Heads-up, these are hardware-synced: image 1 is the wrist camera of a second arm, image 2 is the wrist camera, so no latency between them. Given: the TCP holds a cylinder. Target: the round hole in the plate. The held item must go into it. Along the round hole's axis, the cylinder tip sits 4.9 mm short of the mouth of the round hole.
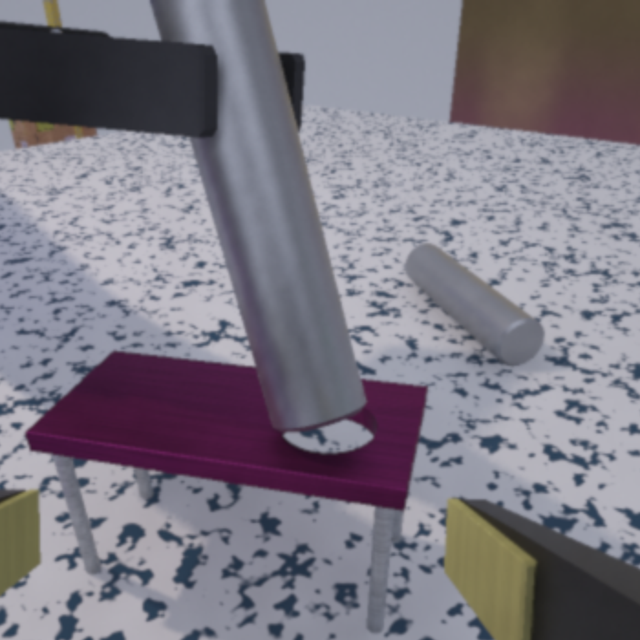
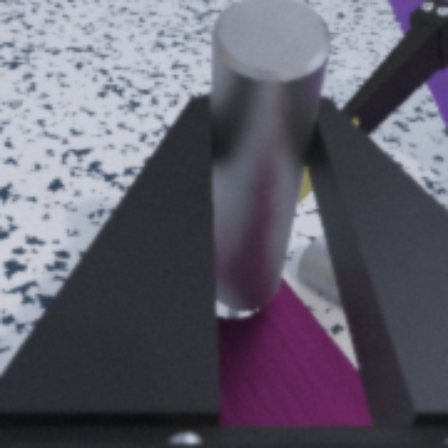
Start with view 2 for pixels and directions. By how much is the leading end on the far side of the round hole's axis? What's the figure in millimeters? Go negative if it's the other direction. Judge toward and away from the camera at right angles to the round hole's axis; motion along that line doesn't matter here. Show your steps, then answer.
View 2: leading end at x=243, y=278, round hole at x=227, y=290
View 1: leading end at x=320, y=418, round hole at x=328, y=423
Let g be the gap along the axis, d the offset away from view 2's camera, and s the offset to the right in view 2
s ≈ 4.8 mm
In view 2 it looks 5.0 mm out along the axis: 0.76 g + 0.65 d - 0.01 s = 5.0
In view 1 it looks 1.4 mm out along the axis: 0.83 g - 0.4 d - 0.38 s = 1.4
Solving: g = 4.9 mm, d = 2.1 mm
So: 2.1

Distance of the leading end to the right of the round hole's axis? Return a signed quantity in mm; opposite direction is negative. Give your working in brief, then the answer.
Leading end at x=243, y=278, round hole at x=227, y=290
Gap along the axis ≈ 4.9 mm
Pushed straight in, it lands at x=241, y=289
Its miss has a component of 13.9 px to the right
Scale that way ≈ 2.9 px/mm
Offset = 13.9 / 2.9 = 4.8 mm
So: 4.8

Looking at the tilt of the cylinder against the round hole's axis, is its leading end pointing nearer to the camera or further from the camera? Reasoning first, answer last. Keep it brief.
If it were straight, the cylinder would be seen about 51° from end-on
It's seen about 25° from end-on
Its top leans 51 - 25 = 26° nearer to the camera, so its leading end points further from the camera
So: Further
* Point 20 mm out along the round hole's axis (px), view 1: x=329, y=358
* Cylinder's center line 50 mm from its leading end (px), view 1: x=268, y=225
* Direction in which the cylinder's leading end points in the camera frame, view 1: [0.27, 0.94, 0.22]
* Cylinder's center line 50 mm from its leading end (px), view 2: x=252, y=202
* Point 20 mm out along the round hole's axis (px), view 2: x=235, y=243
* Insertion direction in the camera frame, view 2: [-0.12, 0.88, 0.46]
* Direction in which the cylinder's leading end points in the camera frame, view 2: [0.00, 0.61, 0.79]
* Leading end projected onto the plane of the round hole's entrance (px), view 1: x=320, y=433
